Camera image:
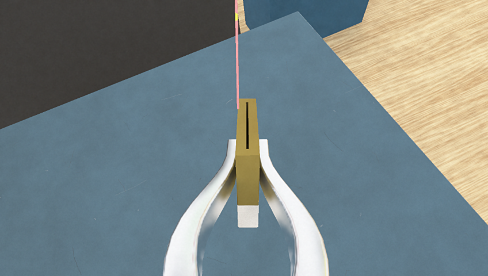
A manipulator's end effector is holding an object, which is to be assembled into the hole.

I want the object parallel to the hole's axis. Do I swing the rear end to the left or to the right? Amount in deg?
Left, 0.5°
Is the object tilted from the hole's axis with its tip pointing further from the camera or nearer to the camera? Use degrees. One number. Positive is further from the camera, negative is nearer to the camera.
-4.2
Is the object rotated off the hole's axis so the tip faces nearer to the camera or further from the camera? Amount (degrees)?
Nearer, 4.2°
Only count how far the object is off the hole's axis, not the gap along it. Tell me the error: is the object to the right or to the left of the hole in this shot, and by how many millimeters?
To the left, 5.0 millimeters
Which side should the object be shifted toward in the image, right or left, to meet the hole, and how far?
Right, 5.0 mm
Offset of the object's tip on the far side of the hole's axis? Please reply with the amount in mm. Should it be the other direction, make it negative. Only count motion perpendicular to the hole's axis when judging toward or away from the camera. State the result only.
-1.6
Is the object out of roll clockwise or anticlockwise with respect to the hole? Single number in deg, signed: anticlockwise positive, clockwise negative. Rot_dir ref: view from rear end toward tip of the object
1.6
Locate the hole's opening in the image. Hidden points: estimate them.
(247, 122)
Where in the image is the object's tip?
(237, 89)
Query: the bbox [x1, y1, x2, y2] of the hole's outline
[246, 102, 248, 147]
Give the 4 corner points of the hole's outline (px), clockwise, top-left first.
(246, 102), (248, 102), (248, 147), (246, 147)
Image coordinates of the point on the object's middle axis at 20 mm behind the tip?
(237, 51)
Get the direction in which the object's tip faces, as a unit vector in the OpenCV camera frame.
[0.00, 0.87, 0.49]
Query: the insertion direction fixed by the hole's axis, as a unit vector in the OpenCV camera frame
[0.01, 0.83, 0.55]
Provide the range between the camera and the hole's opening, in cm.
15.8 cm
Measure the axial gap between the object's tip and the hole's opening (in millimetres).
21.3 mm
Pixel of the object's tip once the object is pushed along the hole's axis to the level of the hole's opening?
(238, 123)
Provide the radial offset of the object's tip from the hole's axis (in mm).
5.3 mm
